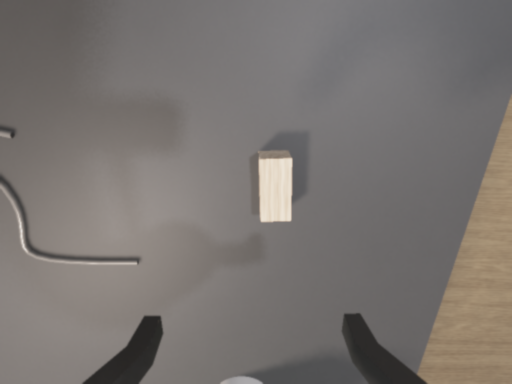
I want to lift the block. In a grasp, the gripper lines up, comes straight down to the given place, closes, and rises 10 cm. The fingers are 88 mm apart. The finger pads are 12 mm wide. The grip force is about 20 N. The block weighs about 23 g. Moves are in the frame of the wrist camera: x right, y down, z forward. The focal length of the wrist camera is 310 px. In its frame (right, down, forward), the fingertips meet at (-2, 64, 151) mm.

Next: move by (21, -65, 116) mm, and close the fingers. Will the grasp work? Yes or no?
Yes

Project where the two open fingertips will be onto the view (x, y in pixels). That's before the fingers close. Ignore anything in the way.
(227, 190) and (329, 190)

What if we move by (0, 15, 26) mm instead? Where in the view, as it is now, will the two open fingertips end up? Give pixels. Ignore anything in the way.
(176, 332) and (329, 330)

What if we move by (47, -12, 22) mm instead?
(258, 286) and (415, 284)

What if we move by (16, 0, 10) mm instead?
(198, 316) and (367, 314)

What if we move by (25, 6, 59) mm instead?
(225, 295) and (355, 294)

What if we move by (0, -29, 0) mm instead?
(162, 264) and (342, 263)

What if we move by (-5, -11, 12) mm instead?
(159, 293) and (326, 292)

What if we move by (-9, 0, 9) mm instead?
(150, 317) and (320, 315)
